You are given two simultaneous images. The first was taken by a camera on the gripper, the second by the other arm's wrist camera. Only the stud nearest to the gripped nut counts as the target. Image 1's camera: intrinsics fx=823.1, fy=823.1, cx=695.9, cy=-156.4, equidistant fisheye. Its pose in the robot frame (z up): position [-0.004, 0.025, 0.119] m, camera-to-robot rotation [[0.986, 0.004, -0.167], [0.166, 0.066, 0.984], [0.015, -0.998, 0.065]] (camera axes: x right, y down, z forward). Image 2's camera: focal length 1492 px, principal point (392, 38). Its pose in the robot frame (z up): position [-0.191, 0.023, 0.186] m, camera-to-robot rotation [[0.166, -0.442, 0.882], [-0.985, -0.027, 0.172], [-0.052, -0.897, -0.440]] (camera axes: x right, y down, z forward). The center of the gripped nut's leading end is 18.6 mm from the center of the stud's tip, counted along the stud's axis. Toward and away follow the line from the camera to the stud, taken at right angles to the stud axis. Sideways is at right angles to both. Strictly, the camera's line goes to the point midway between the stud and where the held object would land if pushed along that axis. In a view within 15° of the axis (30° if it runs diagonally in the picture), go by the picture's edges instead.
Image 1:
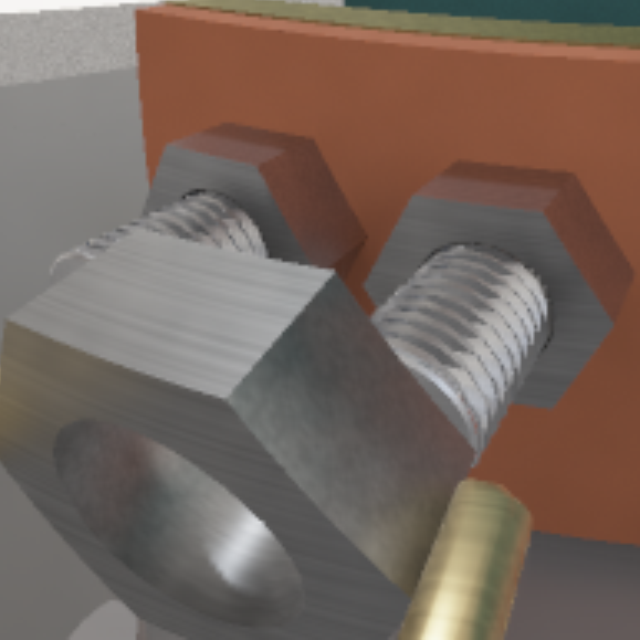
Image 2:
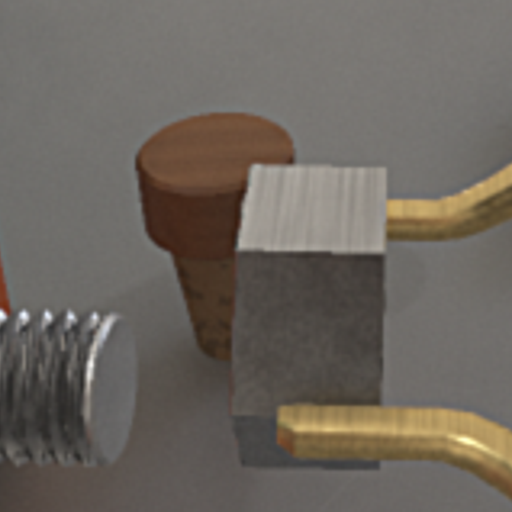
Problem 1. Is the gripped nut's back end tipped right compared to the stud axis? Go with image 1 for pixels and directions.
Yes
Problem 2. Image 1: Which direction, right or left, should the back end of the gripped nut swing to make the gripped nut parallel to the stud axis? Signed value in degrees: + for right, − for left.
-6.6
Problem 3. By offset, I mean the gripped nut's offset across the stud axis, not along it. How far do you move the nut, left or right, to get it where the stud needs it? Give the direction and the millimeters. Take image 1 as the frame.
9.4 mm right
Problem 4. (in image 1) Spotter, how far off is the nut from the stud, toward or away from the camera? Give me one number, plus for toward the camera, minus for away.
+9.6 mm
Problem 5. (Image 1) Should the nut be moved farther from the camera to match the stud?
Yes
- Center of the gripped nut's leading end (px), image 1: (268, 407)
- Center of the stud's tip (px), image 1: (392, 423)
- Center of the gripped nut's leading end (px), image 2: (245, 315)
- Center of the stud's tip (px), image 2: (116, 388)
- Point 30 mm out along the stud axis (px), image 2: (345, 394)
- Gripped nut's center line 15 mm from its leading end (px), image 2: (367, 317)
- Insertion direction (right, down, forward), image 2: [-0.99, 0.00, 0.11]
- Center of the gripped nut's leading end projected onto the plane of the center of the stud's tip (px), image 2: (99, 312)
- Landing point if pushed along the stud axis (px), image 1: (364, 318)
